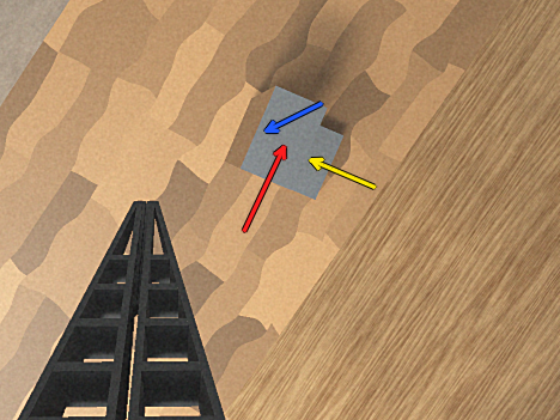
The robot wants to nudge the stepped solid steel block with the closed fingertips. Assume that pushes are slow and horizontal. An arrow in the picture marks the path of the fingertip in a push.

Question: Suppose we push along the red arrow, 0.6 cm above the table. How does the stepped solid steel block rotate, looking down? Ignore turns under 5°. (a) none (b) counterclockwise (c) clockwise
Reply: b
